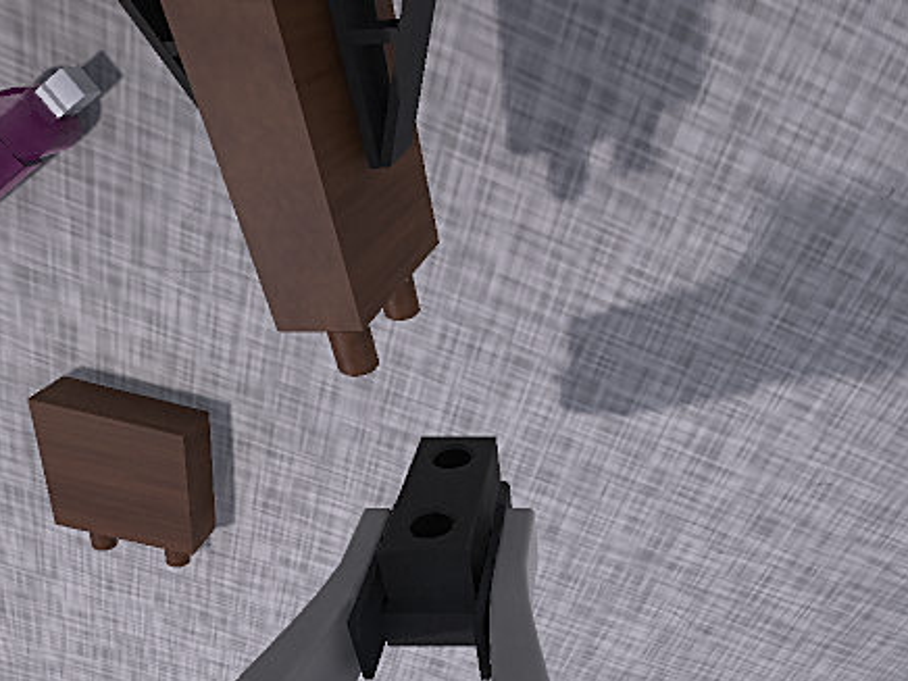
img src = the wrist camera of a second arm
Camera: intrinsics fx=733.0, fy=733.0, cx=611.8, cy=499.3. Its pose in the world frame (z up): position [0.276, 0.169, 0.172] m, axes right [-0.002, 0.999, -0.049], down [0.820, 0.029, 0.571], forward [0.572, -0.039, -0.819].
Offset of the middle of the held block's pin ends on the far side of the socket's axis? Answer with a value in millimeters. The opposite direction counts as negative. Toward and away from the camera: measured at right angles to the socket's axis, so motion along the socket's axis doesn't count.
+10.1
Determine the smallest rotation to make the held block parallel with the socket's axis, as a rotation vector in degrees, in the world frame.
[0, -1, -3]
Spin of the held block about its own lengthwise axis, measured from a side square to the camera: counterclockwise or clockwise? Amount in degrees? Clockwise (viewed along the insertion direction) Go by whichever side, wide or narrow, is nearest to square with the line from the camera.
26.1° clockwise
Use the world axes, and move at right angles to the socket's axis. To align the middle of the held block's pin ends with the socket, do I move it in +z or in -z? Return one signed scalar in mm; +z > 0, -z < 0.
+7.6
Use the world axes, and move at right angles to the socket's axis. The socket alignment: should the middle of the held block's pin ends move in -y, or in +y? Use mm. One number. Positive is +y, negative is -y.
+8.7
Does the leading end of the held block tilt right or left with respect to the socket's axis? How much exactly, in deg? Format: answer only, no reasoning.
3.0° right
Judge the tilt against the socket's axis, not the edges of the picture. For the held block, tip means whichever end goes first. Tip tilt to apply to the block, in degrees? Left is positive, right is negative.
+3.0°
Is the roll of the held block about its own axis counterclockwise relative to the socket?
No
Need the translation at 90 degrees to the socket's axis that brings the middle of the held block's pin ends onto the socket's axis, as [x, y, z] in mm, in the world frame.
[0.3, 8.7, 7.6]
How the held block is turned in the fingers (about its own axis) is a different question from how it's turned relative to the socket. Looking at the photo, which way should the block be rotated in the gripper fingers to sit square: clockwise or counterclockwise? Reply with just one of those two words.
counterclockwise
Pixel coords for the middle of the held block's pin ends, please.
(382, 340)
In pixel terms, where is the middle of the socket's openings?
(442, 486)
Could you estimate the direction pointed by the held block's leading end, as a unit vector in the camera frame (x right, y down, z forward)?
[0.05, 0.79, 0.61]
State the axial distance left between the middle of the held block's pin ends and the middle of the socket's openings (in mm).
26.1
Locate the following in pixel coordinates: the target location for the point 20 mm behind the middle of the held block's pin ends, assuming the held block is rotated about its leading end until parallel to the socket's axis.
(359, 223)
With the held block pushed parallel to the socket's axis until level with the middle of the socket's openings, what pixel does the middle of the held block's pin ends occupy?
(407, 463)
